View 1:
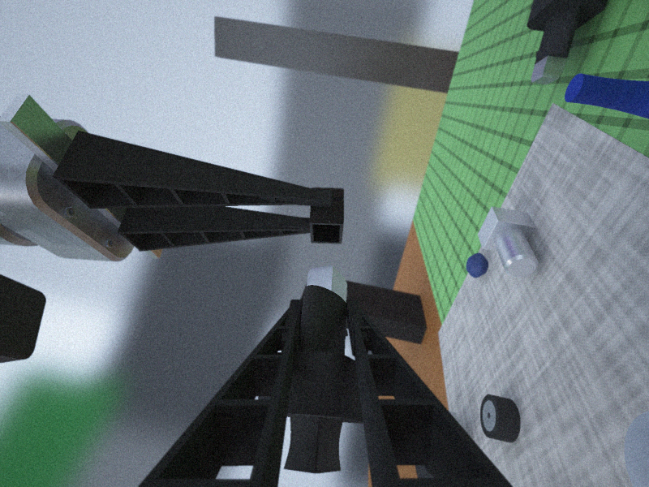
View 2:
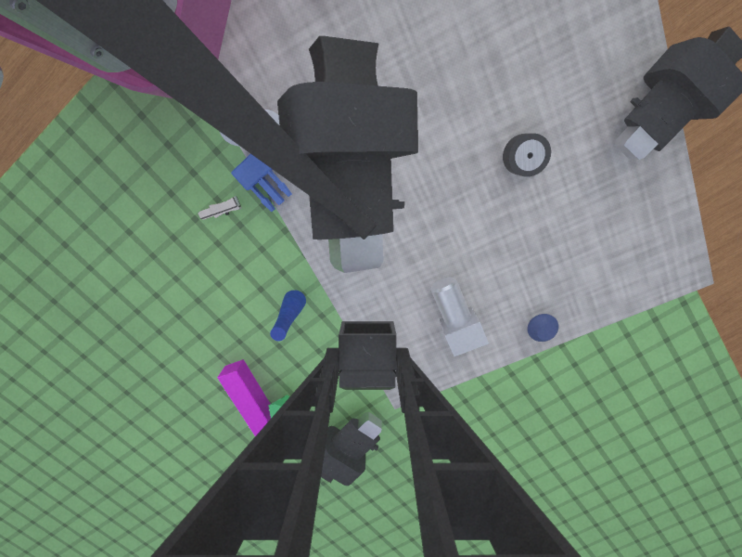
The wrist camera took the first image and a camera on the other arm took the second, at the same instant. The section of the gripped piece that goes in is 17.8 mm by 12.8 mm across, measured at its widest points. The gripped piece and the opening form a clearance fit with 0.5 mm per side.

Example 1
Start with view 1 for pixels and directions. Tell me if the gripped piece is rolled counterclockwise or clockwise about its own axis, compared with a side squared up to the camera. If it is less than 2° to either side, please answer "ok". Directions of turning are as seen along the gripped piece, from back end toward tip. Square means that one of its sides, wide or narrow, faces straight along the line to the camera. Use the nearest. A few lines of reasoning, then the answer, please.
Across its tip, its midline runs from [318, 274] to [338, 272]
Square to the camera, that would run from [317, 272] to [339, 274]
So it's rolled about 27° counterclockwise
So: counterclockwise

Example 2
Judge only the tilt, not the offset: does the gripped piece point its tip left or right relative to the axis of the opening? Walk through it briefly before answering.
Tip at [328, 273]
50 mm back along its center line: [320, 382]
If it were straight, that would be at [324, 383]
The difference has a component of 4.7 px left
At about 2.38 px/mm, that's 4.7 / 2.38 = 2.0 mm
Its back end leans asin(2.0 / 50) = 2° that way, so its tip points right
So: right

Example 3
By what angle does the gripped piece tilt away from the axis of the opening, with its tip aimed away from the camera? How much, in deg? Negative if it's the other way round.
3

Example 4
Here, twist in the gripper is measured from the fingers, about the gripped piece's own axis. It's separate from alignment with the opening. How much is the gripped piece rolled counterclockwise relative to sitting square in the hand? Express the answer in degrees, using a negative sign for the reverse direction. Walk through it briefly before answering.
Across its tip, its midline runs from [318, 274] to [338, 272]
Square in the fingers, that would run from [317, 272] to [339, 274]
So it's rolled about 25° counterclockwise
So: 25

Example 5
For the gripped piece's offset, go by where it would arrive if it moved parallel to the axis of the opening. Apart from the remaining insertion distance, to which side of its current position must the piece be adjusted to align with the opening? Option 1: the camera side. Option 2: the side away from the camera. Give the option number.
2

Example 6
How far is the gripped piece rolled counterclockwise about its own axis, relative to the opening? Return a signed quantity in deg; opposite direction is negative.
26

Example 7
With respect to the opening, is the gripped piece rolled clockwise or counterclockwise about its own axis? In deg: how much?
counterclockwise, 26°

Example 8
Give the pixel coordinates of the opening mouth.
[326, 234]

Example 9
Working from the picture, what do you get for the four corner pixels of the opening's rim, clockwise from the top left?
[313, 224], [340, 225], [338, 242], [314, 241]

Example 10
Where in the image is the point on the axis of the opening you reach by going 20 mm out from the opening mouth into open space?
[325, 268]

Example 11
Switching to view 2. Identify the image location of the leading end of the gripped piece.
[356, 268]

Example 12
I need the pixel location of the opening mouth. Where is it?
[367, 327]

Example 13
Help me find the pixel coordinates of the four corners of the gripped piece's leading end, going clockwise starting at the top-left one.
[334, 268], [367, 263], [379, 267], [344, 273]

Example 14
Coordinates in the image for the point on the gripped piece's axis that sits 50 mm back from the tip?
[348, 136]

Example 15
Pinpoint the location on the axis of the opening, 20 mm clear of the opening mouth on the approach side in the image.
[367, 280]

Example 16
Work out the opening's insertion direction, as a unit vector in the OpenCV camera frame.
[-0.01, 0.98, 0.19]

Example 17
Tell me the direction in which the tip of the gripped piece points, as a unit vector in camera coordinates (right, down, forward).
[0.05, 0.97, 0.23]

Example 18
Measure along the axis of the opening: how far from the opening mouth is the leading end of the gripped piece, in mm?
24.5 mm

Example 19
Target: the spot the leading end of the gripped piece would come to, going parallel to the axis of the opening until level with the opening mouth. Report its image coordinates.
[356, 326]

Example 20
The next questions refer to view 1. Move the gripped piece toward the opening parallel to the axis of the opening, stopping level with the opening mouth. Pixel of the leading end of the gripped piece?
[330, 230]

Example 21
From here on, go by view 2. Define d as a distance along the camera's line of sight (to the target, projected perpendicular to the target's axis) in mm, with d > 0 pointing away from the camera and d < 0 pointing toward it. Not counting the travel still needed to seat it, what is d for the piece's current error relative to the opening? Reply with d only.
1.9

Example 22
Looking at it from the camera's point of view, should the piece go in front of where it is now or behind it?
front
